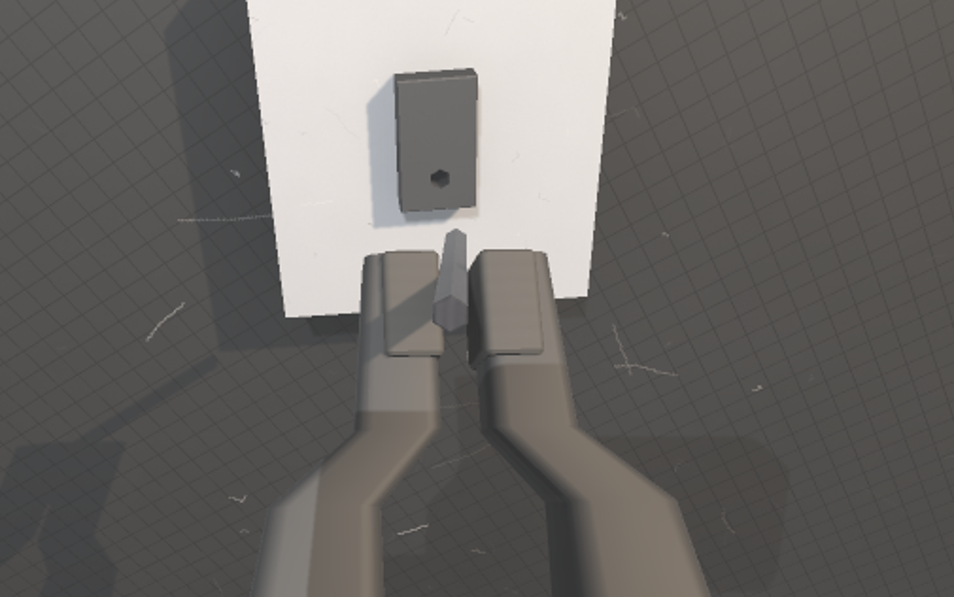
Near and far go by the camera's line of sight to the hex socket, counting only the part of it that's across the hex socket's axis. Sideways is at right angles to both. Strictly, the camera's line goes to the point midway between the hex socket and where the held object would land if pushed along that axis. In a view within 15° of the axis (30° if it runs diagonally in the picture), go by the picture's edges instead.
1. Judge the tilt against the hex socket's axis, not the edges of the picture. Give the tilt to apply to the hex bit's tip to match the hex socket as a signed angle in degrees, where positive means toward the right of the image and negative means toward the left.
-3°
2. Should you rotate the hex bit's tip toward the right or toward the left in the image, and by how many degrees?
Toward the left, 3°
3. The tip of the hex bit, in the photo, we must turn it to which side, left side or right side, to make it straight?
left
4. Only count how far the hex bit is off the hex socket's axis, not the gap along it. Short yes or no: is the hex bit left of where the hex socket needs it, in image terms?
Yes
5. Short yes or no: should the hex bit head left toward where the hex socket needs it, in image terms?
No
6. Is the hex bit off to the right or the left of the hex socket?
It's off to the left.
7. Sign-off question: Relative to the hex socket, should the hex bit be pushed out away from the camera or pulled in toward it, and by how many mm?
Out away from the camera, 1.2 mm
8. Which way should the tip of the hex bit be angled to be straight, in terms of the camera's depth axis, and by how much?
Toward the camera, 21°
